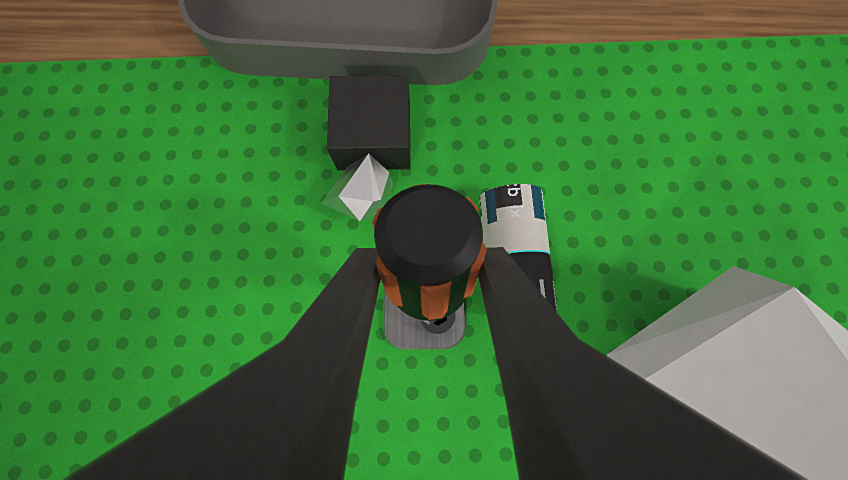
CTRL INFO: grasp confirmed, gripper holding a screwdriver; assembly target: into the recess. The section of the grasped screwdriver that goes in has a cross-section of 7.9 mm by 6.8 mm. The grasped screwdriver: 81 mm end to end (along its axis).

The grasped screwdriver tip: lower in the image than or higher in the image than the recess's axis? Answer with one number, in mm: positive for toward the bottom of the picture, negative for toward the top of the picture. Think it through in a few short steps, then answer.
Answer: Leading end at (429, 314), recess at (437, 315)
Gap along the axis ≈ 3.6 mm
Pushed straight in, it lands at (429, 315)
Its miss has a component of 0.1 px toward the bottom of the picture
Scale that way ≈ 2.58 px/mm
Offset = 0.1 / 2.58 = 0.0 mm
So: 0.0
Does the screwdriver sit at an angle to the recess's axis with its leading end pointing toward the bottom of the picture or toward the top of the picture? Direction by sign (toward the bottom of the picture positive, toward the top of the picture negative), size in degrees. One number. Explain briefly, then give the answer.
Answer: Leading end at (429, 314)
50 mm back along its center line: (428, 272)
If it were straight, that would be at (430, 301)
The difference has a component of 29.8 px toward the top of the picture
At about 3.58 px/mm, that's 29.8 / 3.58 = 8.3 mm
Its back end leans asin(8.3 / 50) = 10° that way, so its leading end points toward the bottom of the picture
So: 10
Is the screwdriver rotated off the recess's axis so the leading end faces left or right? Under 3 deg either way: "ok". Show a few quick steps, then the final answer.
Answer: Leading end at (429, 314)
50 mm back along its center line: (428, 272)
If it were straight, that would be at (430, 301)
The difference has a component of 1.7 px left
At about 3.59 px/mm, that's 1.7 / 3.59 = 0.5 mm
Its back end leans asin(0.5 / 50) = 1° that way, so its leading end points right
So: ok
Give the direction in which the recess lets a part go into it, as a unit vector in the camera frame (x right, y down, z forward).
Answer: [0.00, 0.24, 0.97]
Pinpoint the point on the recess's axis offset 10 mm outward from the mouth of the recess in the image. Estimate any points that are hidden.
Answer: (438, 313)
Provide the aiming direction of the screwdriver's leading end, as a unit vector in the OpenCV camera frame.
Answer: [0.01, 0.39, 0.92]
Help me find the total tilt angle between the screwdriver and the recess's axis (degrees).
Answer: 10 deg
